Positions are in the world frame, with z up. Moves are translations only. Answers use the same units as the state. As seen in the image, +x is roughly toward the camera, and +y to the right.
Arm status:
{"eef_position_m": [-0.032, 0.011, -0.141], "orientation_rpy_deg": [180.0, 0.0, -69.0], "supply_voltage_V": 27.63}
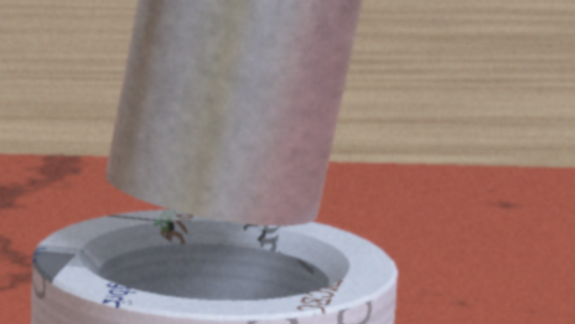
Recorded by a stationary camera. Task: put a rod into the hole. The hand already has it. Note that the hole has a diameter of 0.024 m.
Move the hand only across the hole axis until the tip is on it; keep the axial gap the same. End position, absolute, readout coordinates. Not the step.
[-0.031, 0.012, -0.141]
